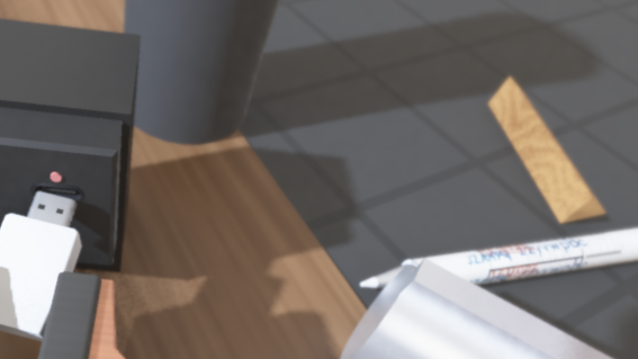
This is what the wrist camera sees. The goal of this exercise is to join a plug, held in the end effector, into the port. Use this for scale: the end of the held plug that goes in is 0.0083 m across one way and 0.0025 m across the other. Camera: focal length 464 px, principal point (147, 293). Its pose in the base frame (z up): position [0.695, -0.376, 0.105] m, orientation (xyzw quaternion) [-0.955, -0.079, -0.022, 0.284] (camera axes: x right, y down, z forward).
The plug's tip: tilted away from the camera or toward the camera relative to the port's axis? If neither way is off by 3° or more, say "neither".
Toward
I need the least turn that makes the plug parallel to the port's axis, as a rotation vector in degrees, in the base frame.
[-13, -1, 10]
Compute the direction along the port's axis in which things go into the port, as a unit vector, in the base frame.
[-0.08, 1.00, 0.00]
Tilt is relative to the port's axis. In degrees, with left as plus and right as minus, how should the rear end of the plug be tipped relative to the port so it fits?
-7°
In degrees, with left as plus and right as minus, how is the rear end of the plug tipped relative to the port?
+7°
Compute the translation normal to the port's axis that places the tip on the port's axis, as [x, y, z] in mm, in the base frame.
[0.0, 0.0, 0.3]
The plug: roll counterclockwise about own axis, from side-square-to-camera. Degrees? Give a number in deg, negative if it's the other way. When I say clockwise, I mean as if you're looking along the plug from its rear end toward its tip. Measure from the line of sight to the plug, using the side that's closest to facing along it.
18
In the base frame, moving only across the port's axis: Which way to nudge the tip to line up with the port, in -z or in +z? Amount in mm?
0 mm
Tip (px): (57, 197)
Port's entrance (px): (57, 193)
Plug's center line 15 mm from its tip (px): (31, 266)
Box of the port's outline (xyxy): [34, 185, 80, 200]
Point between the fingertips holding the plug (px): (20, 288)
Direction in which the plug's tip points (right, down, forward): [0.25, -0.91, 0.34]
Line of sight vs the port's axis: 47°
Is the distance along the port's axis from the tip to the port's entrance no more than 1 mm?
Yes
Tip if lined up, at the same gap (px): (57, 196)
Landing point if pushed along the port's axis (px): (57, 194)
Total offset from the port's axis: 0 mm
